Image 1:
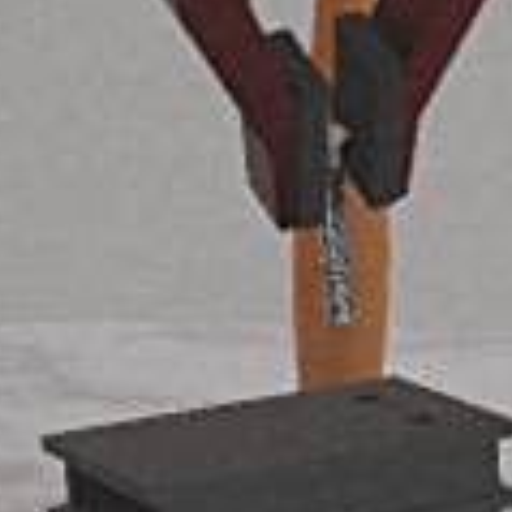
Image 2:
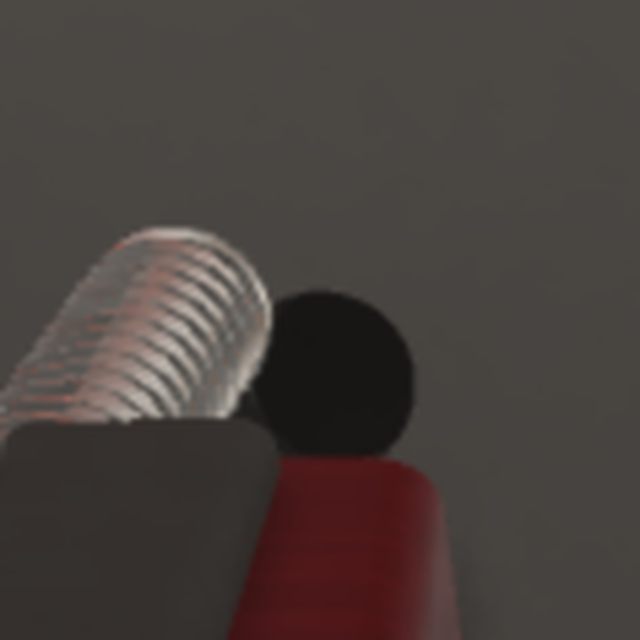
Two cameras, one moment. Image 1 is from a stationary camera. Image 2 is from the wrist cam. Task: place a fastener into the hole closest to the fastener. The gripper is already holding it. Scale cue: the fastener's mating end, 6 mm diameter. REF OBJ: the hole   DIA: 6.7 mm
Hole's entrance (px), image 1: (365, 398)
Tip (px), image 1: (340, 316)
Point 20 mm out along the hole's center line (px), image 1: (360, 306)
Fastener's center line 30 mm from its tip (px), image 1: (330, 194)
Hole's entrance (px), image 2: (318, 386)
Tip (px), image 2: (179, 312)
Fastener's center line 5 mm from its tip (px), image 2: (139, 371)
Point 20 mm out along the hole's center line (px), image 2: (285, 408)
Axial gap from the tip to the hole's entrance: 17.7 mm
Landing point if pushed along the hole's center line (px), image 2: (220, 304)
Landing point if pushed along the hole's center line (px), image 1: (345, 397)

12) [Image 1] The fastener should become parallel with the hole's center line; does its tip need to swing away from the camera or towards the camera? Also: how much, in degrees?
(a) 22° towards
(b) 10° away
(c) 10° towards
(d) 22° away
a

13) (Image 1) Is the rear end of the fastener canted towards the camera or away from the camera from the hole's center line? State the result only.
Towards

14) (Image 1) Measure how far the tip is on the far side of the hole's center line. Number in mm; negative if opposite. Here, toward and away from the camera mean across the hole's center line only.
1.5

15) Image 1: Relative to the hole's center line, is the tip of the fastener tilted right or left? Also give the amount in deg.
Right, 1°
